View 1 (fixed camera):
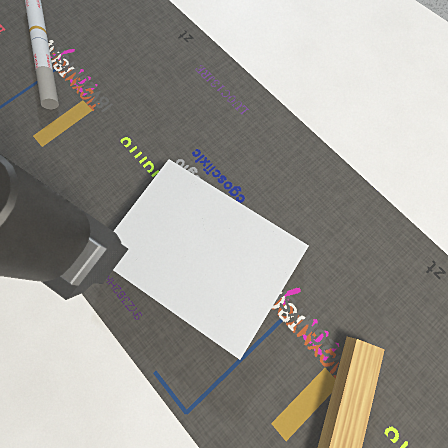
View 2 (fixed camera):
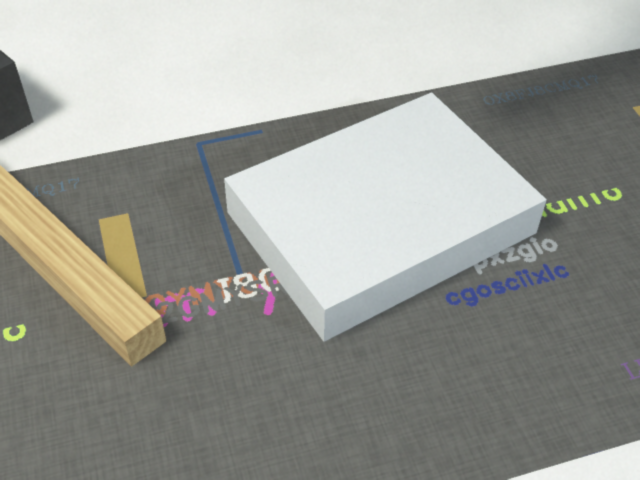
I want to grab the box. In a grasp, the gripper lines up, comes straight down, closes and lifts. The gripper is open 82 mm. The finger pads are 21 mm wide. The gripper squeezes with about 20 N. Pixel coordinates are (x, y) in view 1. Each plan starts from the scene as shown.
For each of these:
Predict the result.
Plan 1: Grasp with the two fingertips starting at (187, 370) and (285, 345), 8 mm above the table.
It slips out as the fingers close.
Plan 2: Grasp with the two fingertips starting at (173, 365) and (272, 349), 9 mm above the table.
It slips out as the fingers close.
